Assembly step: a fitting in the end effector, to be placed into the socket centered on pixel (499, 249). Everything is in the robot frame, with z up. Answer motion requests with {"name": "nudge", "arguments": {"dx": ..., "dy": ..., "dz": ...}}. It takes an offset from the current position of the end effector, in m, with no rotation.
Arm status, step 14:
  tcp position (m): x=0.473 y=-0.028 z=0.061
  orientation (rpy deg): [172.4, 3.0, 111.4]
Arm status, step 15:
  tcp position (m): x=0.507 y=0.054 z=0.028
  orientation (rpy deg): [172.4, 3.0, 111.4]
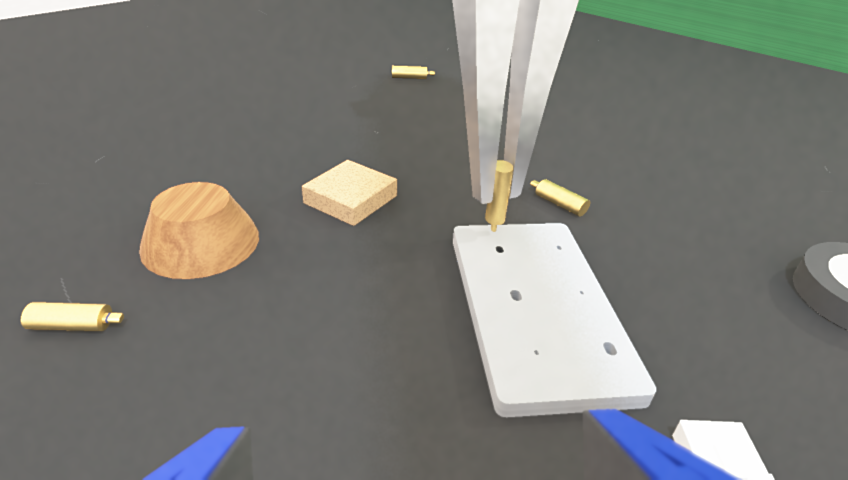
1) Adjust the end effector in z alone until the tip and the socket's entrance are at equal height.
{"name": "nudge", "arguments": {"dx": 0.000, "dy": 0.000, "dz": -0.002}}
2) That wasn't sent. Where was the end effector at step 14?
x=0.473 y=-0.028 z=0.061
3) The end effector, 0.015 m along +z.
{"name": "nudge", "arguments": {"dx": 0.000, "dy": 0.000, "dz": 0.015}}
